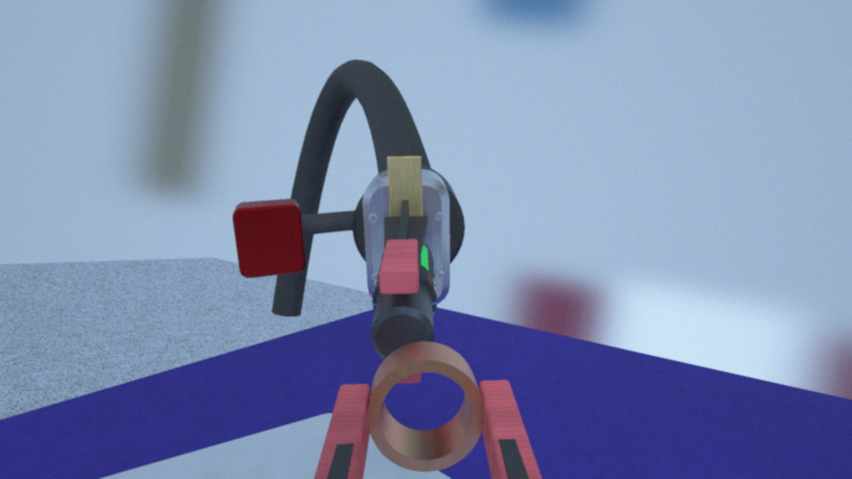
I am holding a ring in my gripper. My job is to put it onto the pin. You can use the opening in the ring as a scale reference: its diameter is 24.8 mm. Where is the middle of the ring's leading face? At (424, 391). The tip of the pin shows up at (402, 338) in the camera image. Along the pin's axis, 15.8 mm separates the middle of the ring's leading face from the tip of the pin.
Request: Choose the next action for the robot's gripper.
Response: Swing the ring's back end 10° farther from the camera, pivoting on its leading end. Shift the ring 0.0073 m left and 0.0092 m closer to the camera. Then push it straight on.
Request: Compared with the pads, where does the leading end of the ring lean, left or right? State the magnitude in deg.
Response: 2° left
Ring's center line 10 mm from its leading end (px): (425, 407)
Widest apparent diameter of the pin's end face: 53 px
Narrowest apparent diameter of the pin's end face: 48 px
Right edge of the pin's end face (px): (428, 339)
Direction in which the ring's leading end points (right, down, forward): [-0.04, -0.10, 0.99]
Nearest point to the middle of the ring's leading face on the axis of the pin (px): (400, 364)
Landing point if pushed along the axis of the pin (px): (423, 363)
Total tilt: 10°
